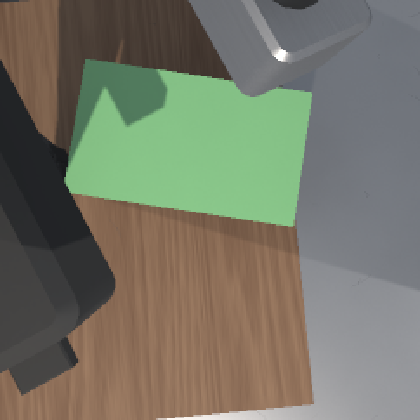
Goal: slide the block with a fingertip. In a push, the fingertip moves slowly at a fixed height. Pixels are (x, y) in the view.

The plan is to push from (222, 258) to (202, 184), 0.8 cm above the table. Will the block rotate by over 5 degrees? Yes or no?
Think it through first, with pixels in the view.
In the view, it goes mostly up.
The center of mass is at (193, 149). Projected to the push's height, it's at (195, 154).
The push's line passes through the center of mass.
Pushing up, through the center of mass, slides it with almost no turn.
Answer: No
